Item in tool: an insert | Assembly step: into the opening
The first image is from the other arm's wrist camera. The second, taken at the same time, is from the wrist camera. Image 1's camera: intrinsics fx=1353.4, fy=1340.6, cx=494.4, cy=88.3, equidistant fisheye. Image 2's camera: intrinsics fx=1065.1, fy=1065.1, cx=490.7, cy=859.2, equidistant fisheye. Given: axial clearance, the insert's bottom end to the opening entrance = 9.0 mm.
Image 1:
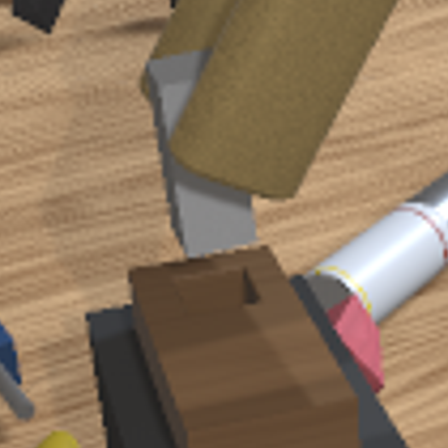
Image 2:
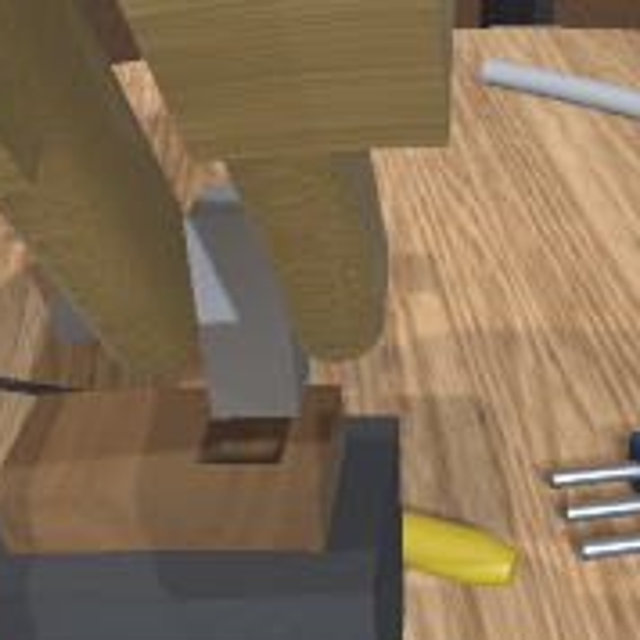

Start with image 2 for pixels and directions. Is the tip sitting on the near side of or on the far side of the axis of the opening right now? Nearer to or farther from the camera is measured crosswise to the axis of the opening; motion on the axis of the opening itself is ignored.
Near side
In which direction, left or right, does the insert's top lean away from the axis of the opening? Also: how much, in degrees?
1° right
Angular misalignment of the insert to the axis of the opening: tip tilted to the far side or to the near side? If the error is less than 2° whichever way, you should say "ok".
Near side
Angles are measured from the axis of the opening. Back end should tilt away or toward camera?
toward
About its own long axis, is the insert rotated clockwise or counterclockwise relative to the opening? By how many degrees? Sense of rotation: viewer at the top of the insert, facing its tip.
1° counterclockwise
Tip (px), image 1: (213, 234)
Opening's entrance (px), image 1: (216, 289)
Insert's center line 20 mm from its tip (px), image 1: (198, 131)
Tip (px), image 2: (262, 394)
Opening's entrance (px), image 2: (246, 436)
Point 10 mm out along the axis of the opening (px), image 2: (238, 384)
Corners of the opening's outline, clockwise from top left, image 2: (214, 412), (293, 411), (280, 462), (197, 462)
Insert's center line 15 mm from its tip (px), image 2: (252, 306)
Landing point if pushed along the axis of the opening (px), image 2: (269, 440)
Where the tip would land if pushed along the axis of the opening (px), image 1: (217, 278)
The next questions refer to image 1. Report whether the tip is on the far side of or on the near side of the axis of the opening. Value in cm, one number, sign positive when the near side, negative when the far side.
-0.39
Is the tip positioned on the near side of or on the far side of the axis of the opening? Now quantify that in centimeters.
0.39 cm to the far side
